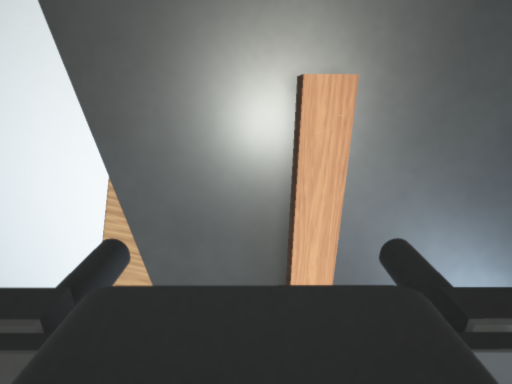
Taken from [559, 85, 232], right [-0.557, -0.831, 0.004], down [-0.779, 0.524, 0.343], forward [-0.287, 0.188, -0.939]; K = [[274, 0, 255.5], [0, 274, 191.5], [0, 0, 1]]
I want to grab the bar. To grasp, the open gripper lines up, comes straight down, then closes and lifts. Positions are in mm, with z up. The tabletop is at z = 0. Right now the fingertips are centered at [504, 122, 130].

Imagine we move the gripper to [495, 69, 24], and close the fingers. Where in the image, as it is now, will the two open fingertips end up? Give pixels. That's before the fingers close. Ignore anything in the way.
[248, 152] and [388, 152]

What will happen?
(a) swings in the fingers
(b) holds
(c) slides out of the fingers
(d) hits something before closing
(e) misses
b

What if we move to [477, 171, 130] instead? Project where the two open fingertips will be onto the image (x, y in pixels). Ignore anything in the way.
[94, 340] and [313, 340]

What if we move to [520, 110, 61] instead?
[173, 167] and [340, 167]
